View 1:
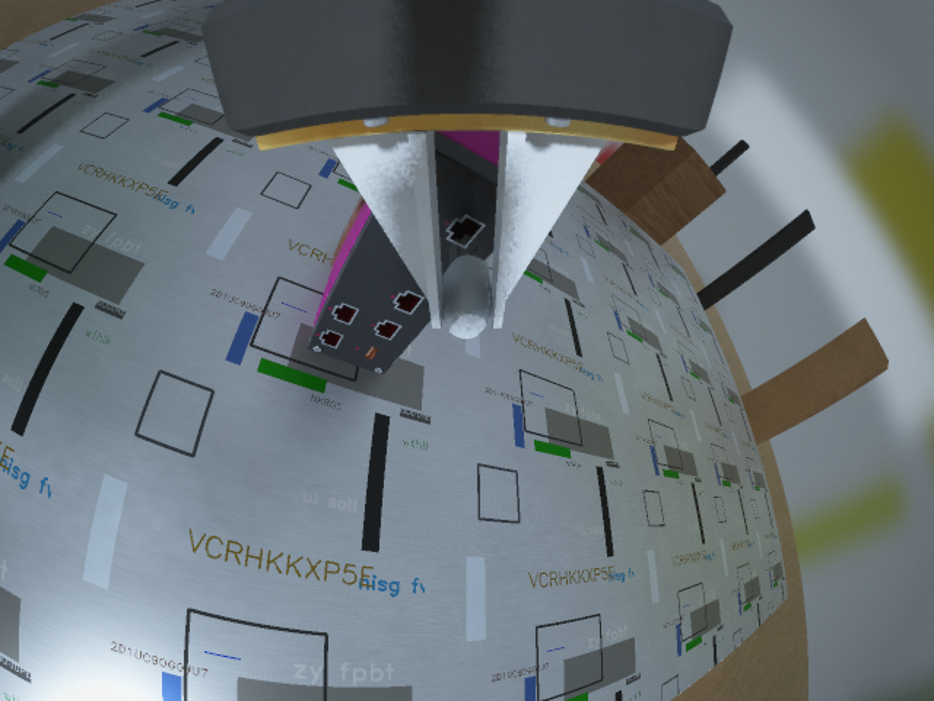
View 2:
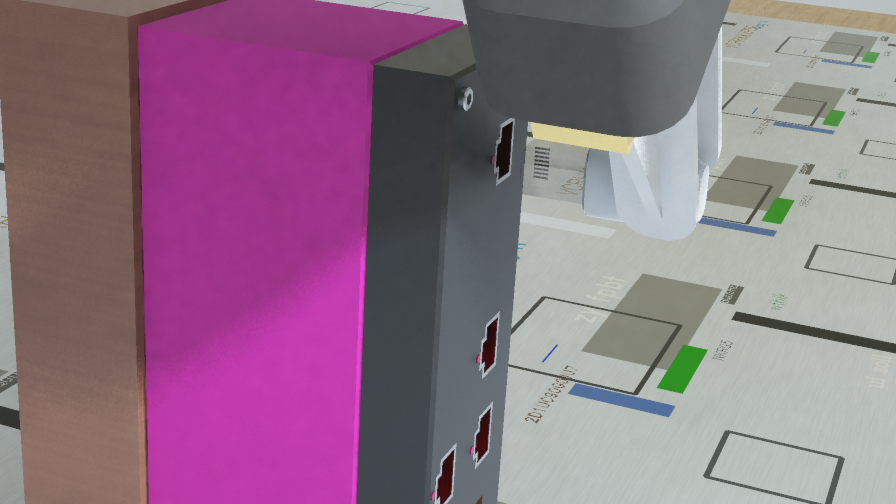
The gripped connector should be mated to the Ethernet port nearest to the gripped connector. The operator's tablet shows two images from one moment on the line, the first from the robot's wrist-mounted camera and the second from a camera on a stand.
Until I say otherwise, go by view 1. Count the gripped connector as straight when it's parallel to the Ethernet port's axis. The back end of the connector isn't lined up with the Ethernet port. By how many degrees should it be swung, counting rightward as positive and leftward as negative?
-2°

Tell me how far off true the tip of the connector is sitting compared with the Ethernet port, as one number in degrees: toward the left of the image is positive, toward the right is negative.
2°

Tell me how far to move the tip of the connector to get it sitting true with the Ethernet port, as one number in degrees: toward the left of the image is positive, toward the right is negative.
-2°

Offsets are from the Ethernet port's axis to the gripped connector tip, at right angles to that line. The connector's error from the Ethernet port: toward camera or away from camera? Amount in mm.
Away from camera, 4 mm.
